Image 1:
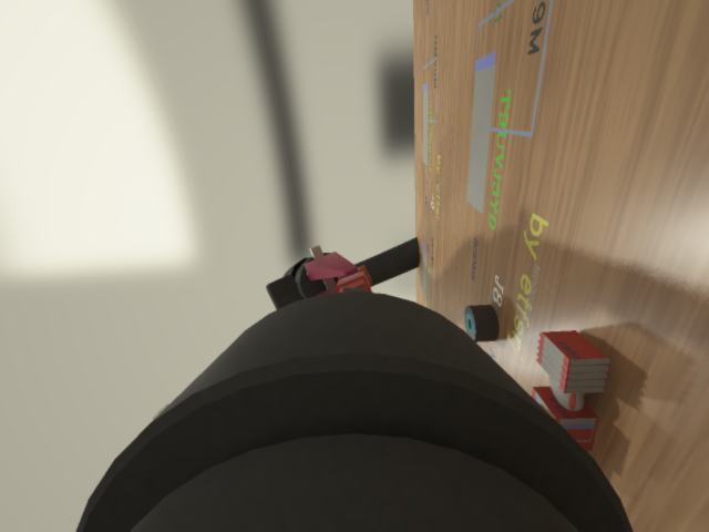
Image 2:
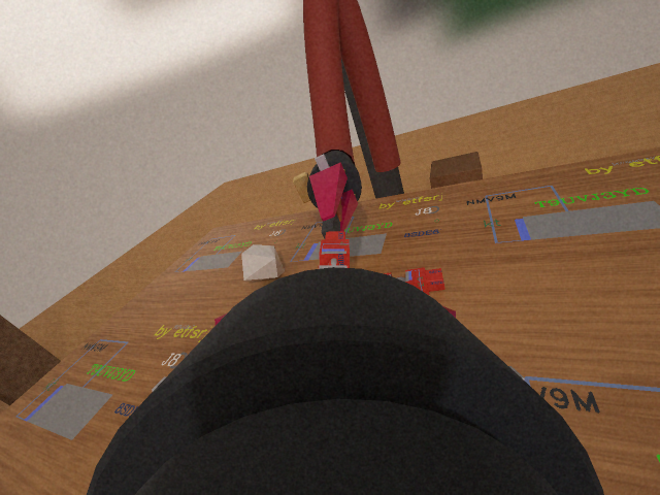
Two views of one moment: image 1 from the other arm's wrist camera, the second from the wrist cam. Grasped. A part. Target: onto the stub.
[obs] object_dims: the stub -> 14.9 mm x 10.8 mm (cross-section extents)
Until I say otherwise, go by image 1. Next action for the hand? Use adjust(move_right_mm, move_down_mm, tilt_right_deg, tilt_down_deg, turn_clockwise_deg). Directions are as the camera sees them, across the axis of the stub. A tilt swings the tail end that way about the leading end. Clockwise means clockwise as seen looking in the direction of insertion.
adjust(-0.6, -4.7, 0, 1, -22)

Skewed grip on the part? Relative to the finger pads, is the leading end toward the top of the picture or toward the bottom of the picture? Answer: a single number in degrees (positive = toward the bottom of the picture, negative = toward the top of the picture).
3

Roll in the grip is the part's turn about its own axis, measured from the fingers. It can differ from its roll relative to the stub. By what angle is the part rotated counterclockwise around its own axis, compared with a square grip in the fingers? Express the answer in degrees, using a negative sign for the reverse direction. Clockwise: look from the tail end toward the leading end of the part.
0

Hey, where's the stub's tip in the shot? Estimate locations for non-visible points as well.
[354, 295]

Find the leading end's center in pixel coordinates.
[355, 298]

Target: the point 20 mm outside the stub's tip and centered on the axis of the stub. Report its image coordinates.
[354, 289]

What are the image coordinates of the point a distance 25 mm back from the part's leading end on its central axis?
[355, 290]

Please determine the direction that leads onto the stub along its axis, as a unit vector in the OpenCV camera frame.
[0.00, 0.14, -0.99]

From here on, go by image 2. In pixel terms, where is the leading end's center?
[335, 242]

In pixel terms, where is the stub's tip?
[330, 237]

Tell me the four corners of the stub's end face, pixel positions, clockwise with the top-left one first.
[321, 232], [332, 227], [340, 242], [328, 246]

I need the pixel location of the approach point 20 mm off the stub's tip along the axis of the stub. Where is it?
[329, 248]

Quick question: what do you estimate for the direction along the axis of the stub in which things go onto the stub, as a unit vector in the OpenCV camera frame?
[0.03, -0.47, 0.88]

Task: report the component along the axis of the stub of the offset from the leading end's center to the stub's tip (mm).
11.9

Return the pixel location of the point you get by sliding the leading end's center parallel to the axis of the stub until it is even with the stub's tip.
[336, 236]

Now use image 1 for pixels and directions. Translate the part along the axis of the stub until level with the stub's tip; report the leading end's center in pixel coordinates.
[355, 302]
